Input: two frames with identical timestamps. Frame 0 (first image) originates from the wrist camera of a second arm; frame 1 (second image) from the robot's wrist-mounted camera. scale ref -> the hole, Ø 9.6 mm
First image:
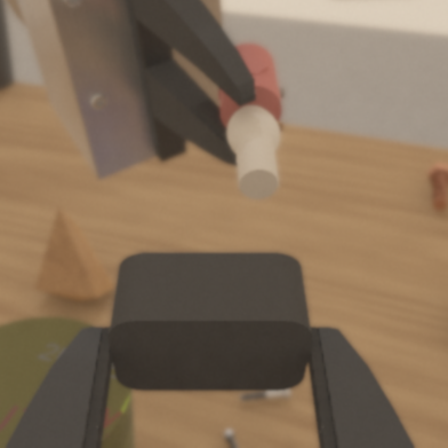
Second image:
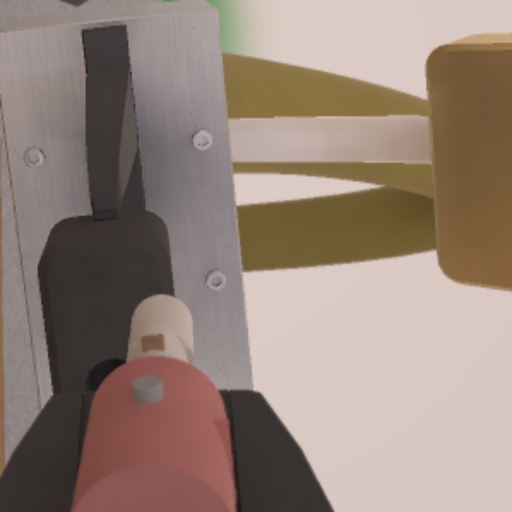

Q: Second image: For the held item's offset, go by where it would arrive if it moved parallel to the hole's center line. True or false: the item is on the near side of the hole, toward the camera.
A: True
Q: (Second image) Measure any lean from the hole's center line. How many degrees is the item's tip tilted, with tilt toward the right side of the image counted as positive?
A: 2°
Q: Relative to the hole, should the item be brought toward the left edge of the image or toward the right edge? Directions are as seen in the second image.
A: It should be brought toward the left edge.
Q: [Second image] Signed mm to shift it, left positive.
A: 6.7 mm
